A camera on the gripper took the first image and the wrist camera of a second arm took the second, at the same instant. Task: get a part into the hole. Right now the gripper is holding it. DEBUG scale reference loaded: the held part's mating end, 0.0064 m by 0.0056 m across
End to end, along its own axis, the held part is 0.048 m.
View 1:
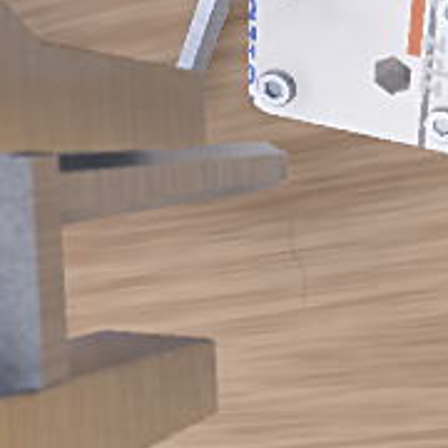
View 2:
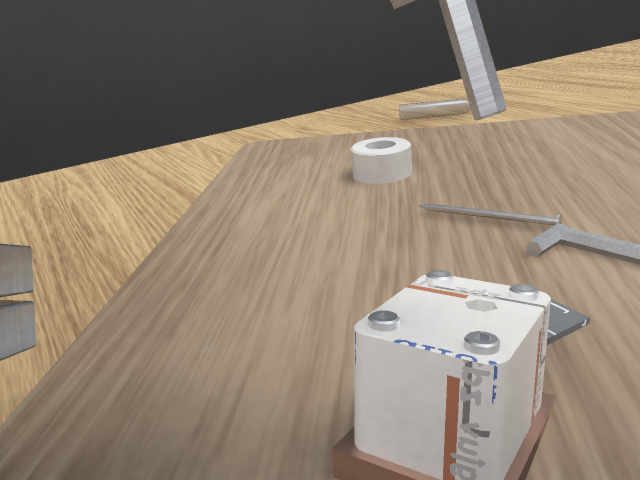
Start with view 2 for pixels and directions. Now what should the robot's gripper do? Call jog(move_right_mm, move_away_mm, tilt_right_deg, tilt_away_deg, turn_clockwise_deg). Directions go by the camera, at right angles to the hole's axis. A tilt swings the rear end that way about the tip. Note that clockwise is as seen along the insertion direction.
jog(0.3, 1.0, 19, -5, 14)
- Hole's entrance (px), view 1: (392, 75)
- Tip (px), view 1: (267, 165)
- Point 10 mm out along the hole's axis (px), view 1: (368, 94)
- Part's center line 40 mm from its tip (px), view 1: (56, 190)
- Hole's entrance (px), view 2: (481, 305)
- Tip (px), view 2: (490, 115)
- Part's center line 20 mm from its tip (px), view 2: (461, 15)
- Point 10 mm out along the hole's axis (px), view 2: (483, 261)
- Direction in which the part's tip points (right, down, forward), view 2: [0.31, 0.95, 0.09]
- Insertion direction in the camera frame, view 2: [0.02, 0.96, 0.27]
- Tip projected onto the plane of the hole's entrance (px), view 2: (479, 307)
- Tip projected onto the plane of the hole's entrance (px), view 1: (386, 74)
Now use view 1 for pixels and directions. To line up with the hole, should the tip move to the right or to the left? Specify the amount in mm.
Right, 1.0 mm
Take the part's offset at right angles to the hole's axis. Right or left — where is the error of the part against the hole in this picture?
Left
